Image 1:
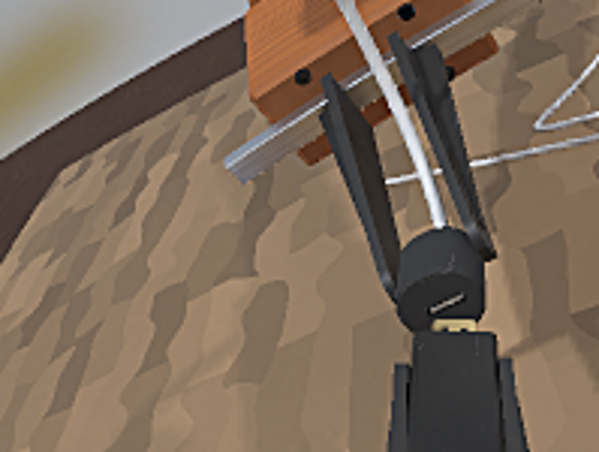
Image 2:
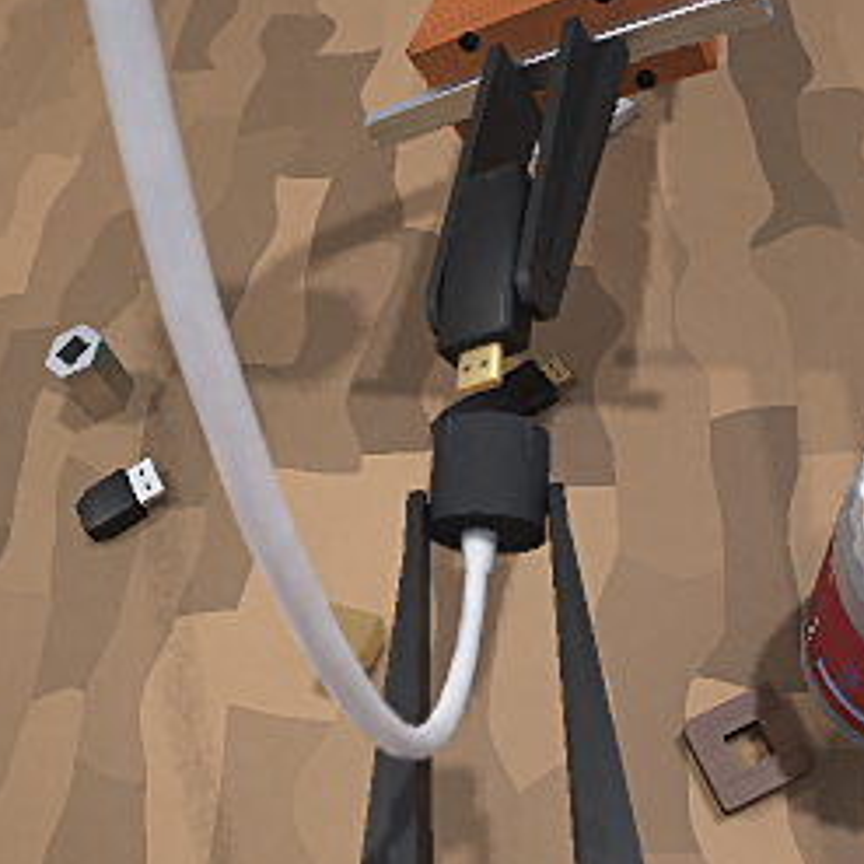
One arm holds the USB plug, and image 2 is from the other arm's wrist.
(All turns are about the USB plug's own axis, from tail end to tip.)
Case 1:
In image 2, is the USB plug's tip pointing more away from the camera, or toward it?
toward
